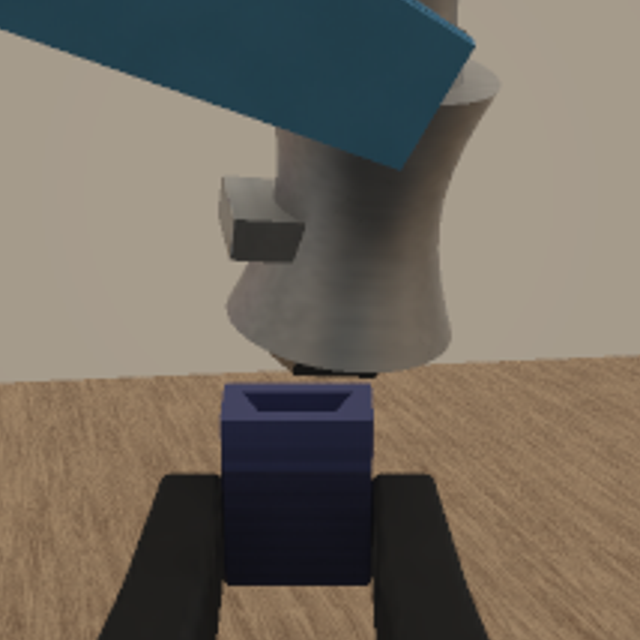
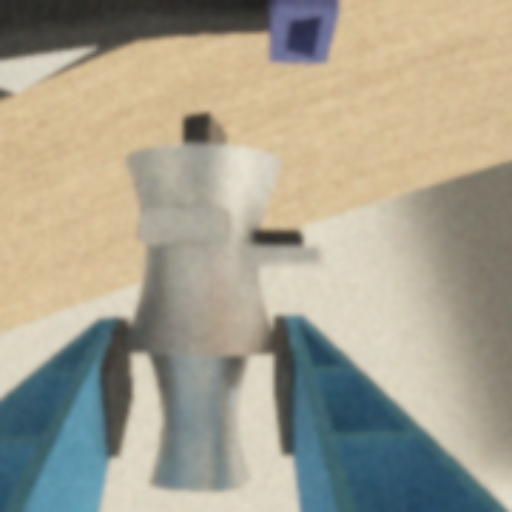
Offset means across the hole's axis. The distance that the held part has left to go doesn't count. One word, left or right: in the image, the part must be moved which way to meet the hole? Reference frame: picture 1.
left
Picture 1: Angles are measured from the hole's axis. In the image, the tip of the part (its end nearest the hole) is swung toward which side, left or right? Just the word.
left
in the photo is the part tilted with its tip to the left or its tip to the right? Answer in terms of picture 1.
left
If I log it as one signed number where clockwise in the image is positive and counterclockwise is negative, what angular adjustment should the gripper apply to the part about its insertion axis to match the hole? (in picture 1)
10°
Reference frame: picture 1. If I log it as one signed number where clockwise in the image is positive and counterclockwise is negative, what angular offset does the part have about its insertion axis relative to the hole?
-10°
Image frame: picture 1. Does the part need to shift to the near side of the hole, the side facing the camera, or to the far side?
far
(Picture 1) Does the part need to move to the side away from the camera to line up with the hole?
Yes
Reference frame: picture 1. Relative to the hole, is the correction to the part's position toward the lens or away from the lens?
Away from the lens
